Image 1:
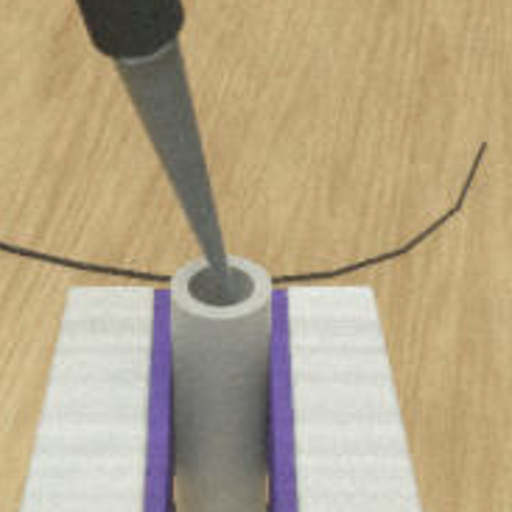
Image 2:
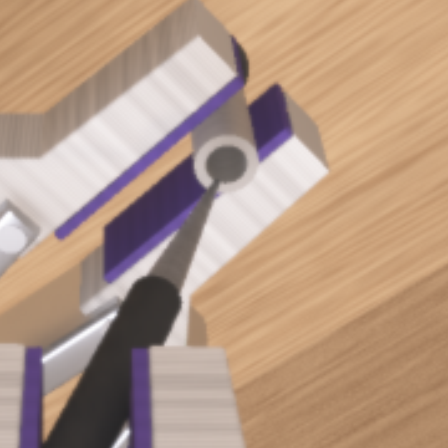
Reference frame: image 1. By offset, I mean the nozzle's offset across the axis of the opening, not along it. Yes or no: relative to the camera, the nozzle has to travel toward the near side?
No
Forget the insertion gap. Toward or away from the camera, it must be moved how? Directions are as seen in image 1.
Away from the camera
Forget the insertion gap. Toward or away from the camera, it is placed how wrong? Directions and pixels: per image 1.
Too much toward the camera
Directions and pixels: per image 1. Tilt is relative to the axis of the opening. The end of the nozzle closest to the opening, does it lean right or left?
It leans right.
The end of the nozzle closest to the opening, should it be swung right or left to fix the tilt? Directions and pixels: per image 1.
It should be swung left.
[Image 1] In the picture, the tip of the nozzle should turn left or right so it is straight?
left
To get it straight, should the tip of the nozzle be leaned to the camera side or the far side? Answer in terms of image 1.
Lean it 13° to the camera side.
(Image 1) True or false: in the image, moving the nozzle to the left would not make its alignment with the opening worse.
True
